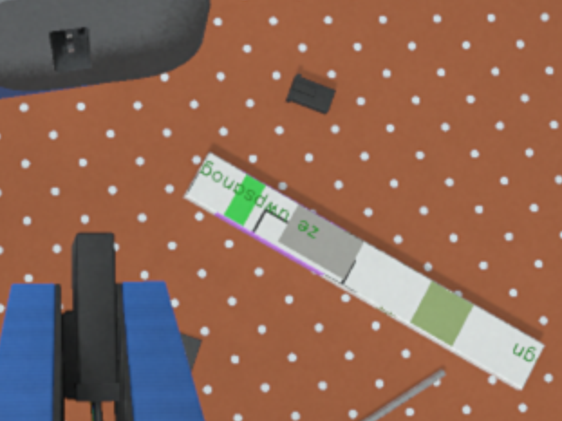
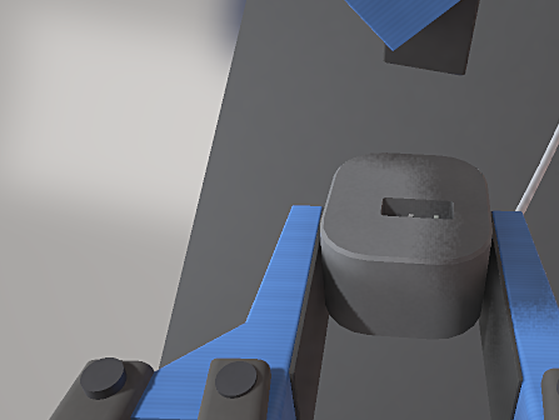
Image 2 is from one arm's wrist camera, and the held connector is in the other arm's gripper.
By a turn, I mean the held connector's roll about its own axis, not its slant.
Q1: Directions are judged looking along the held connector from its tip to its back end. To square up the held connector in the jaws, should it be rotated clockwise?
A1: yes

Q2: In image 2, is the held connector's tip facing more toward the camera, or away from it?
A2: away
